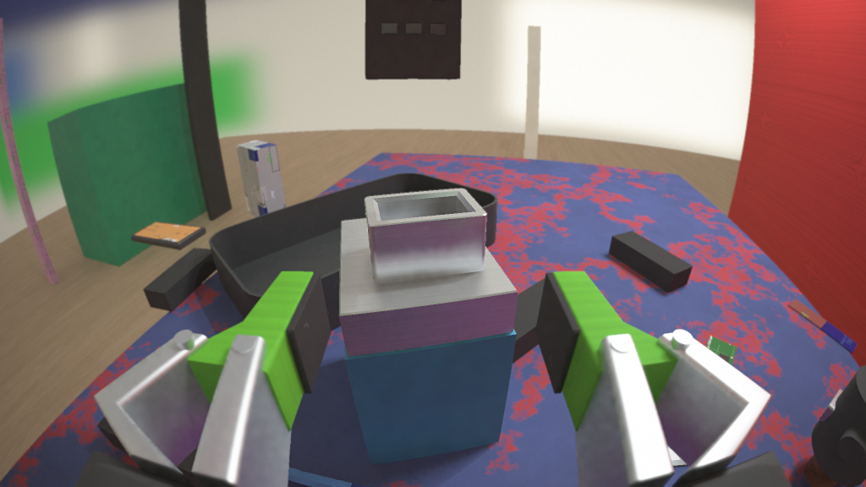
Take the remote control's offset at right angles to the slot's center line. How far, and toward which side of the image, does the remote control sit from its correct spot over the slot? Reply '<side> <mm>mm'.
left 2.4mm
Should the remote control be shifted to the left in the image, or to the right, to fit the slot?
It should be shifted to the right.
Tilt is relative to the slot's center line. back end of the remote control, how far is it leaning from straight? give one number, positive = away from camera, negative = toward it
+3°
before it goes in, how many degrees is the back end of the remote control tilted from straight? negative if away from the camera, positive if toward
-3°
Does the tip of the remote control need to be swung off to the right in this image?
Yes.
